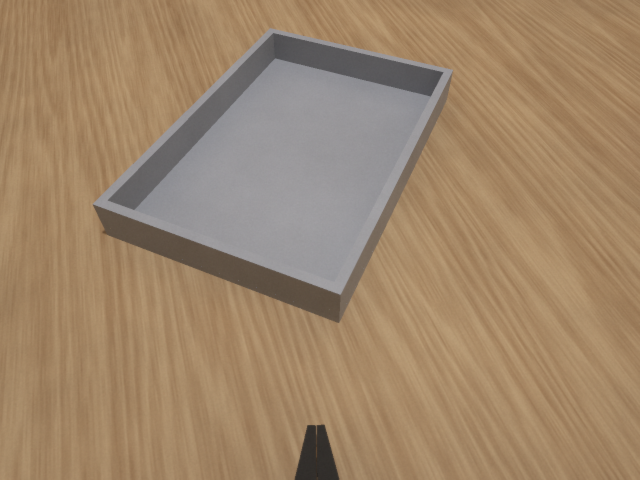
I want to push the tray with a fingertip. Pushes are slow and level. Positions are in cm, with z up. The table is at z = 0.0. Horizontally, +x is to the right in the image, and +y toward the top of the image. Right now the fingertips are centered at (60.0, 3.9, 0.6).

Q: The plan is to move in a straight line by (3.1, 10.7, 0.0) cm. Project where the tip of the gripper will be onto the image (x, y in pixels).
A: (388, 188)

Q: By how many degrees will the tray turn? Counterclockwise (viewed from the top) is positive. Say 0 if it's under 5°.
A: 0

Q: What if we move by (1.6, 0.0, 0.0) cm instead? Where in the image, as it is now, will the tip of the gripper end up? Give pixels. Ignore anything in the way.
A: (368, 438)

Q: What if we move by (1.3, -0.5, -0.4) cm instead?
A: (358, 458)

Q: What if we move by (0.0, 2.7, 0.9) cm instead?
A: (316, 341)
